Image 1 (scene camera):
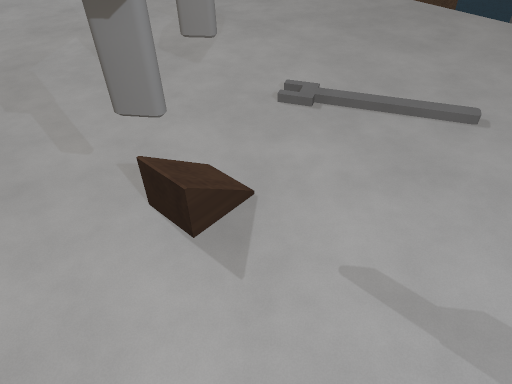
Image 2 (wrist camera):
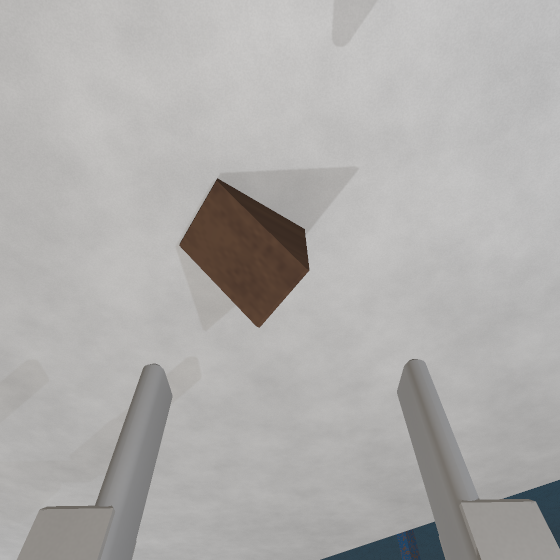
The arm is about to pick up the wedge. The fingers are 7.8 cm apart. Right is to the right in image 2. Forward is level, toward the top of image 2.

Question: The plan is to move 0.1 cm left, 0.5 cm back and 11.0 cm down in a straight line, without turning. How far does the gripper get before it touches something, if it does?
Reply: About 8.8 cm
